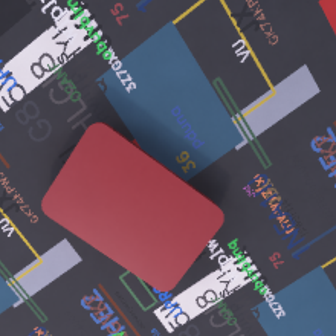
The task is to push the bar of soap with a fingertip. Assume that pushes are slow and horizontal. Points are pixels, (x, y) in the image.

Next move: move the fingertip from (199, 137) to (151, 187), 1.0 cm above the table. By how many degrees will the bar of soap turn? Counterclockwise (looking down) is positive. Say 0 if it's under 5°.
0
